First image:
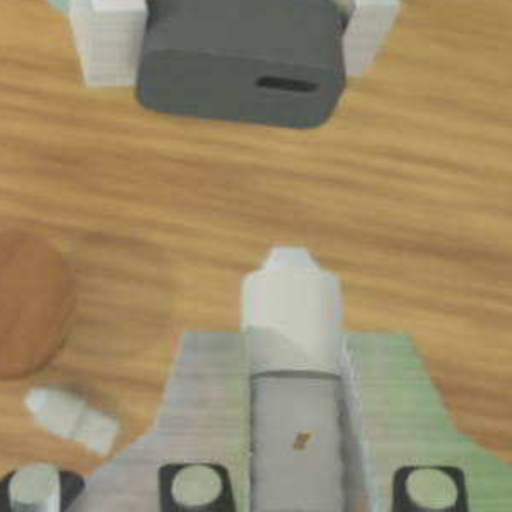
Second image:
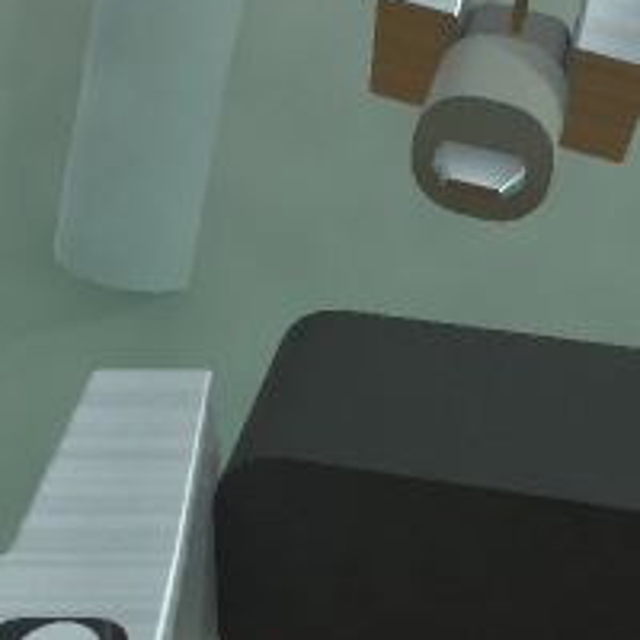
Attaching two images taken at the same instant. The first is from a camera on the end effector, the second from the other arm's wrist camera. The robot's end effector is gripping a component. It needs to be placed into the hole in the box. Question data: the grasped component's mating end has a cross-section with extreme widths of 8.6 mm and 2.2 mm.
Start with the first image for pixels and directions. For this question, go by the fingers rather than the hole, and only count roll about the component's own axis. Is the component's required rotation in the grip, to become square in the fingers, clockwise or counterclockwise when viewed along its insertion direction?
Counterclockwise
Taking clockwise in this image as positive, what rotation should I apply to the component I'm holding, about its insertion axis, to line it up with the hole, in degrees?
+8.2°
